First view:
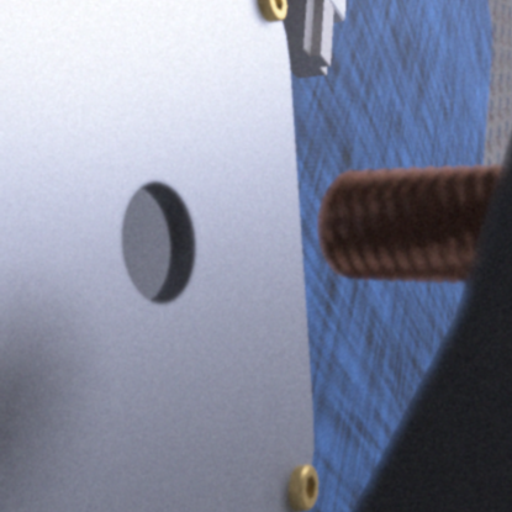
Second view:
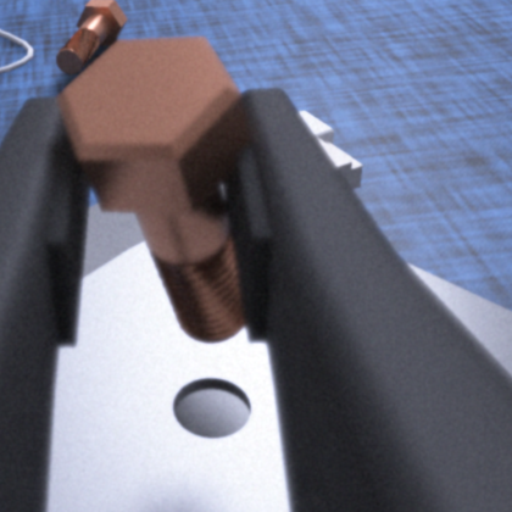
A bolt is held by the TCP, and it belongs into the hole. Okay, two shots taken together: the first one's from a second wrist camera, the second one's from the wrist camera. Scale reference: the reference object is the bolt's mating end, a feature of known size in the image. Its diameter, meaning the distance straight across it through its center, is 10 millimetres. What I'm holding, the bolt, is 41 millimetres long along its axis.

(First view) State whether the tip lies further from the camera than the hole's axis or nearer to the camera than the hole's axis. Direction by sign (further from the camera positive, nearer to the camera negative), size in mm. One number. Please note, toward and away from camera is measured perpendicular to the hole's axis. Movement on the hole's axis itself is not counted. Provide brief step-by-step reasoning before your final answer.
The first view: tip at (352, 224), hole at (161, 242)
The second view: tip at (213, 311), hole at (211, 406)
Let g be the gap along the axis, d the offset away from the first view's camera, and s the offset downward in the first view
s ≈ 0.2 mm
In the first view it looks 15.2 mm out along the axis: 0.85 g + 0.53 d = 15.2
In the second view it looks 0.6 mm across the axis (right is positive): 0.64 d + 0.77 s = 0.6
Solving: g = 17.4 mm, d = 0.7 mm
Final answer: 0.7
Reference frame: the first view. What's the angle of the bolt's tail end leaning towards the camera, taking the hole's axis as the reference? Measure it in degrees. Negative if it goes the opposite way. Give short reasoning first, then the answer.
If it were straight, the bolt would be seen about 70° from end-on
It's seen about 51° from end-on
Its tail end leans 70 - 51 = 19° nearer to the camera, so its tip points further from the camera
Final answer: 19
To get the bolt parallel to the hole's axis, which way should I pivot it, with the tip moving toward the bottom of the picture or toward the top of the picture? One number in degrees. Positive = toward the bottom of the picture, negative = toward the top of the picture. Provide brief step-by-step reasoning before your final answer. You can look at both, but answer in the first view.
Tip at (352, 224)
10 mm back along its center line: (448, 224)
If it were straight, that would be at (462, 213)
The difference has a component of 9.0 px toward the bottom of the picture
At about 11.52 px/mm, that's 9.0 / 11.52 = 0.8 mm
Its tail end leans asin(0.8 / 10) = 5° that way, so its tip points toward the top of the picture
Final answer: 5
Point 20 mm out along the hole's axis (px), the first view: (377, 220)
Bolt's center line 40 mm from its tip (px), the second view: (144, 94)
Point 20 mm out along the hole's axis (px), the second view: (208, 298)
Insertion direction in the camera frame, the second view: [0.10, 0.84, 0.53]
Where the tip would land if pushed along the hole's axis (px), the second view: (215, 404)
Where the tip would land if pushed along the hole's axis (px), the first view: (165, 244)
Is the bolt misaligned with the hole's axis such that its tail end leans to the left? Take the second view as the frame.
Yes
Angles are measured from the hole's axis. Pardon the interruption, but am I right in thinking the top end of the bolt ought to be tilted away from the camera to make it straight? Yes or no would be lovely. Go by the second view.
Yes
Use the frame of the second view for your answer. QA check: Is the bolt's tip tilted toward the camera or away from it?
The tip is tilted 18° away from the camera.
